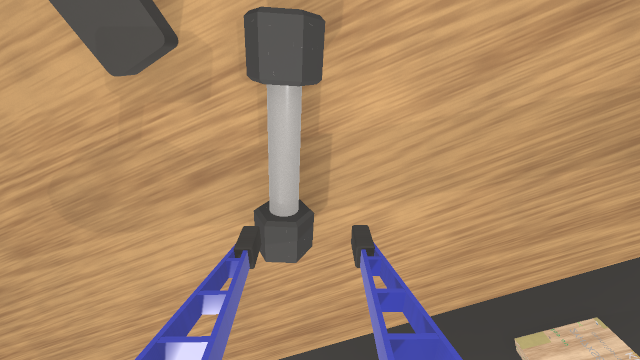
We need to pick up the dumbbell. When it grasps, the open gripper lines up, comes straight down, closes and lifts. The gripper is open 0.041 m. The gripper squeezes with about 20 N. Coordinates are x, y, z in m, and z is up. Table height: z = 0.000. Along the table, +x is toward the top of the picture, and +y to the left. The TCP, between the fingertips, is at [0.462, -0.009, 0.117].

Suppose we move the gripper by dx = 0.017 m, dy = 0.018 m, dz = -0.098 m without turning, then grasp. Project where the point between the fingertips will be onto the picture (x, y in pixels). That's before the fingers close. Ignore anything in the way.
[286, 137]

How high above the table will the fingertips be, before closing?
0.019 m

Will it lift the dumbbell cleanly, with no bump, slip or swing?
Yes

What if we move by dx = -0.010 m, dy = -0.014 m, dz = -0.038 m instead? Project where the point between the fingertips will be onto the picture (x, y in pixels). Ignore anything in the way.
[332, 209]

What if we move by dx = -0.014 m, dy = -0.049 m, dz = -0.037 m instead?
[391, 216]

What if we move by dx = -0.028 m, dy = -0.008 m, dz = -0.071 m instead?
[321, 208]

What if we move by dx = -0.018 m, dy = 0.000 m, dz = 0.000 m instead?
[306, 266]
